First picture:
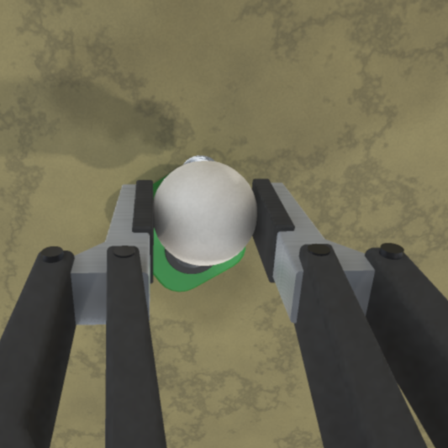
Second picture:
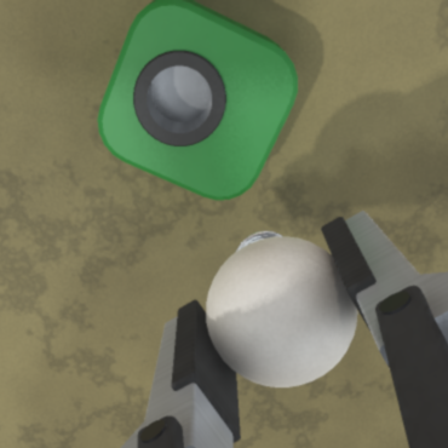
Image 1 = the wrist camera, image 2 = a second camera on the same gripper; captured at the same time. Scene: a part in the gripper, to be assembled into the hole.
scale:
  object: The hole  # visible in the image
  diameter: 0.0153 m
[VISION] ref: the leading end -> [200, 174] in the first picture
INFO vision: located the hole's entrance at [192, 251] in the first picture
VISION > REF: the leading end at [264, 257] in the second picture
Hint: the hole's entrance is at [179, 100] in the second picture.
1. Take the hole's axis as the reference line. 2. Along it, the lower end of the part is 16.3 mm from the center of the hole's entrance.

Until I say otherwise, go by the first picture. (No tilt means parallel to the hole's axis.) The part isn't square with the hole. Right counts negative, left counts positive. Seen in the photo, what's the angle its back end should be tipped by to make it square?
-2.0°
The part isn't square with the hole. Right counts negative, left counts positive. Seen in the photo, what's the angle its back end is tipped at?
2.0°
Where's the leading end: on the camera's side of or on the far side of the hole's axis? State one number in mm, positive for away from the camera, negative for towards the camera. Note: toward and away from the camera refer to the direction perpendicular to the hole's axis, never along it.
-38.1
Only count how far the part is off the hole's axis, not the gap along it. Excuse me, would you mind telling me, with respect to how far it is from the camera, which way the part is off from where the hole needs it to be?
Too near the camera
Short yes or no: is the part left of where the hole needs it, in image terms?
No
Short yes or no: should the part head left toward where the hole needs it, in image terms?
Yes
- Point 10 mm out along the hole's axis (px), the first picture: [193, 264]
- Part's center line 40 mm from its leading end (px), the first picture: [205, 226]
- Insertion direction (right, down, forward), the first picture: [0.01, -0.44, 0.90]
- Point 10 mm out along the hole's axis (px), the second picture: [178, 107]
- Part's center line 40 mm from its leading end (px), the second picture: [286, 330]
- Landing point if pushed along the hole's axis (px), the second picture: [259, 235]
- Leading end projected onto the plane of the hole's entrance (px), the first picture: [196, 158]
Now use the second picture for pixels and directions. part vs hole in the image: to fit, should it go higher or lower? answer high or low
high
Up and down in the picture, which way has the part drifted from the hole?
Down
